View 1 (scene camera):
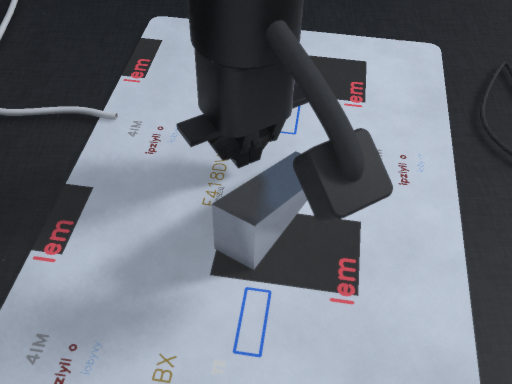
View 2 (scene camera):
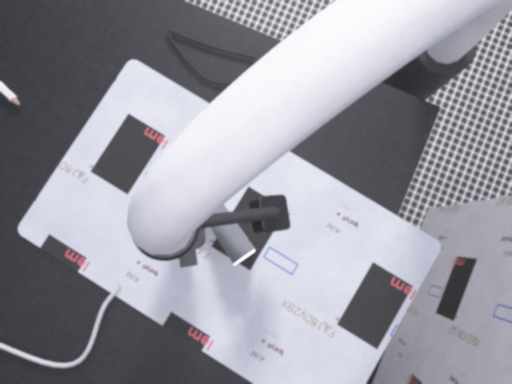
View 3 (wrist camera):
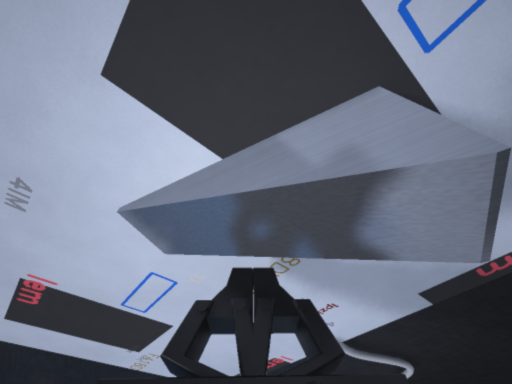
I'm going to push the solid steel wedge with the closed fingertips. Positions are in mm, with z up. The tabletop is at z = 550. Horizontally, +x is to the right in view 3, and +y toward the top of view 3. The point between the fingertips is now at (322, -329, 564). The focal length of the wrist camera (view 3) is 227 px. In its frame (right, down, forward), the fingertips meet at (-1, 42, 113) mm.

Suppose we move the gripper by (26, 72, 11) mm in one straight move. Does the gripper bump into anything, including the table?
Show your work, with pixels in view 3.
Path of the gripper's tip: (252, 277) to (345, 157)
Height above the table: 14 mm to 25 mm
After 18 mm, a finger hits the solid steel wedge at (238, 255).
Answer: Yes.
